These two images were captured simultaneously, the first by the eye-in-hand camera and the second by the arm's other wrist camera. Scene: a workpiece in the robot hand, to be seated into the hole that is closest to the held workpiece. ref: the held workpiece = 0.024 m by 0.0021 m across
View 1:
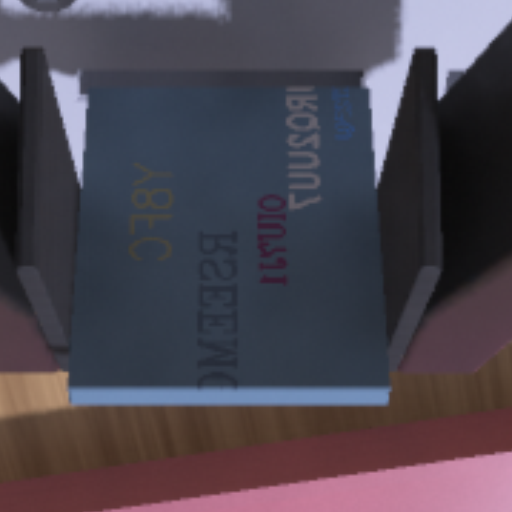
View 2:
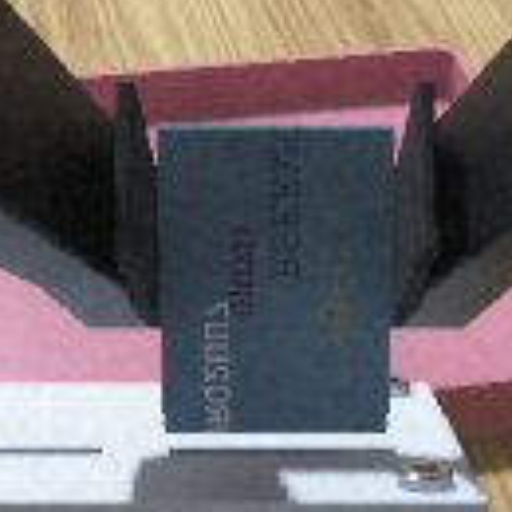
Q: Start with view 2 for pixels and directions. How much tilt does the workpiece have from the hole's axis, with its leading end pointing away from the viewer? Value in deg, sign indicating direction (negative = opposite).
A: 0
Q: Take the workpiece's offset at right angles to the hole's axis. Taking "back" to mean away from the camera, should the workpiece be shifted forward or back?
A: back
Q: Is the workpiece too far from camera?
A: No
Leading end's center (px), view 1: (228, 95)
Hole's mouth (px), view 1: (220, 85)
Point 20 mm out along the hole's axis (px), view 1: (219, 260)
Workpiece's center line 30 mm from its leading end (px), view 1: (228, 376)
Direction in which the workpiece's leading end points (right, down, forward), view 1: [0.00, -0.83, 0.55]
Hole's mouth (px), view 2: (282, 450)
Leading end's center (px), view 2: (275, 430)
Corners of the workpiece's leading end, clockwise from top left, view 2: (164, 427), (386, 427), (388, 432), (162, 432)
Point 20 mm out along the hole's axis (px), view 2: (282, 267)
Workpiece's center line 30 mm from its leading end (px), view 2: (275, 144)
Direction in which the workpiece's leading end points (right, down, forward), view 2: [0.00, 0.97, 0.24]
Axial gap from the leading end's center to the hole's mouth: 2.6 mm
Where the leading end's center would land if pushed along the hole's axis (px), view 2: (275, 453)
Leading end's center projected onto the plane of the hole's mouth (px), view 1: (228, 73)
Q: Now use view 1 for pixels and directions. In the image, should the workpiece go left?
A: Yes
